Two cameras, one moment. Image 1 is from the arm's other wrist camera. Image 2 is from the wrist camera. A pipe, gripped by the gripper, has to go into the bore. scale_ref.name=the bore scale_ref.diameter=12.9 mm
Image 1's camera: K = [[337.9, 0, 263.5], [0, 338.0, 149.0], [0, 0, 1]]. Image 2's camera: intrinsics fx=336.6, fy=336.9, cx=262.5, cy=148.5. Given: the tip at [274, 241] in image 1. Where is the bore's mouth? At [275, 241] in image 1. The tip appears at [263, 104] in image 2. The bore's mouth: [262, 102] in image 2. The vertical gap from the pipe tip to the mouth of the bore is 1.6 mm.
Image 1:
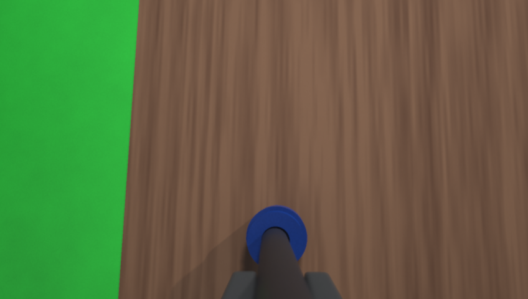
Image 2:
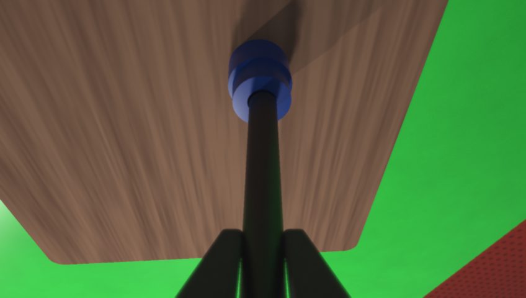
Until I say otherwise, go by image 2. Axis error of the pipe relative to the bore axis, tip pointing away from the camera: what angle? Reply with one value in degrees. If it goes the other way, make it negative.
1
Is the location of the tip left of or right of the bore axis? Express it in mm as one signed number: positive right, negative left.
0.3
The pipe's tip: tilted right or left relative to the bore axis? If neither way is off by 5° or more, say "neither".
neither
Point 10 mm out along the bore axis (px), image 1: [274, 244]
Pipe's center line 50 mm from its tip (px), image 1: [278, 268]
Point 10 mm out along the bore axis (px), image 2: [263, 116]
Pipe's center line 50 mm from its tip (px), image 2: [263, 193]
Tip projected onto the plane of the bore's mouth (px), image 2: [262, 101]
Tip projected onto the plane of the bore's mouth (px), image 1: [274, 241]
